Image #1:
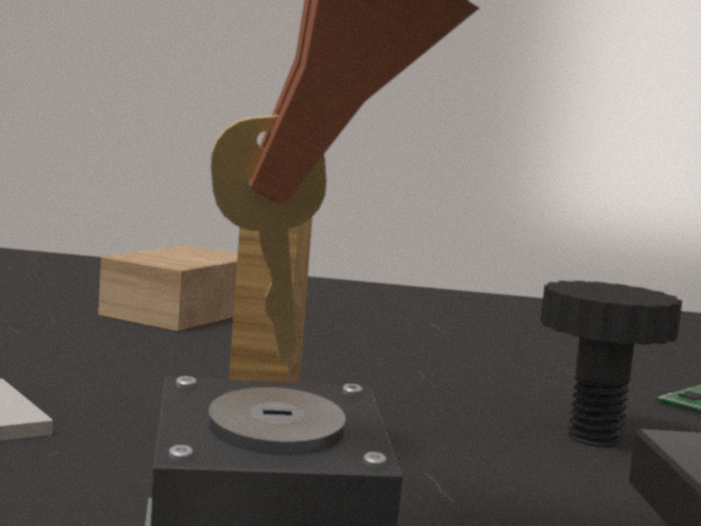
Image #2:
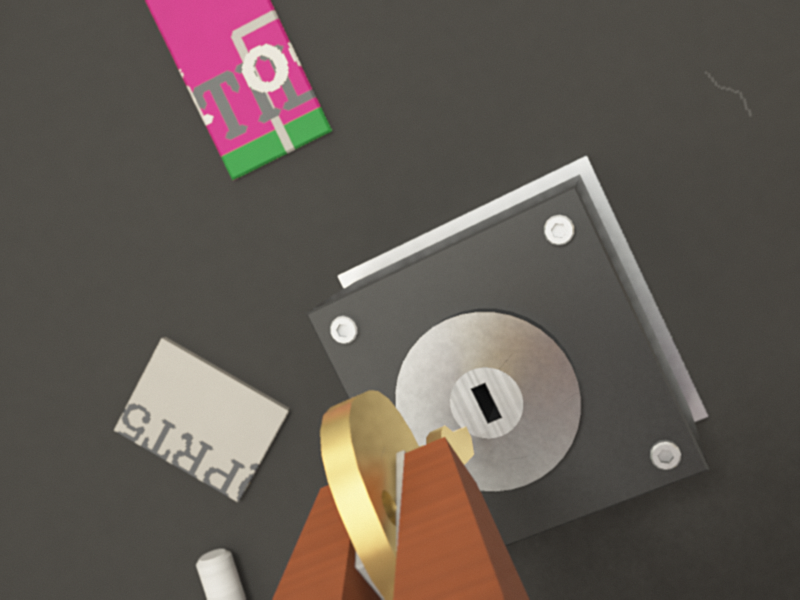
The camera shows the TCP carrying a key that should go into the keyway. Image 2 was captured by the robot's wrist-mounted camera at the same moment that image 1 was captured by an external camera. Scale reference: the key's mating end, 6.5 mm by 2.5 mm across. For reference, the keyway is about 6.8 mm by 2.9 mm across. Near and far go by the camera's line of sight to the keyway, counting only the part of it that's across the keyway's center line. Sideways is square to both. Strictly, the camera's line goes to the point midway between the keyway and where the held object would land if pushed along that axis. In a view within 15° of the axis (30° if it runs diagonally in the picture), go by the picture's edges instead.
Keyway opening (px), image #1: (277, 412)
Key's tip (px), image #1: (283, 360)
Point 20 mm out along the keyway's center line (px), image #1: (284, 331)
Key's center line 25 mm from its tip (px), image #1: (274, 253)
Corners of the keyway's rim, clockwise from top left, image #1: (262, 409), (291, 410), (292, 415), (262, 414)
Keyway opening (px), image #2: (486, 403)
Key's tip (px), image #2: (461, 434)
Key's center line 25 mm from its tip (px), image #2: (427, 466)
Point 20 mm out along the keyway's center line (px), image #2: (471, 440)
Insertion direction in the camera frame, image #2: [0.20, -0.18, 0.96]
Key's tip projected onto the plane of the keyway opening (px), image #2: (472, 409)
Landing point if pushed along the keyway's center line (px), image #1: (278, 417)

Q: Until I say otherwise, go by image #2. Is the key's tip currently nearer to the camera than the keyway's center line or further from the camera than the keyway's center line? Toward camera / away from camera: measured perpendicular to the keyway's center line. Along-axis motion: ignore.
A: Further

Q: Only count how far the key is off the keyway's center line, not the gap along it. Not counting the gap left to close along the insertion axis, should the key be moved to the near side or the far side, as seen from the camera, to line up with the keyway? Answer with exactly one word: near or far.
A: near

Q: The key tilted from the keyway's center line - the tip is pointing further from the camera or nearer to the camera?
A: Further

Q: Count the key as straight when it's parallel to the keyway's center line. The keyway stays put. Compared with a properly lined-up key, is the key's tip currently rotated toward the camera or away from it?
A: The tip is rotated 7° away from the camera.

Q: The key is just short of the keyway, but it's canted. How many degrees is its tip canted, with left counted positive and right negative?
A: -6°

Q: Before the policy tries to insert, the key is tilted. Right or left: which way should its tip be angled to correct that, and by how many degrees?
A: Left, 6 degrees

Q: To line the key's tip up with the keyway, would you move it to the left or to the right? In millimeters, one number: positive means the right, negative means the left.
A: 1.7

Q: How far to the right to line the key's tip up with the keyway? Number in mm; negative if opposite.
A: 1.7

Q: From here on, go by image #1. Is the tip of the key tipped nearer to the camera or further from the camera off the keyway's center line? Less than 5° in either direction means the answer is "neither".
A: neither

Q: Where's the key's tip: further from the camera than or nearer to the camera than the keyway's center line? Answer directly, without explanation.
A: Nearer

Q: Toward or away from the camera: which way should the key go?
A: Away from the camera
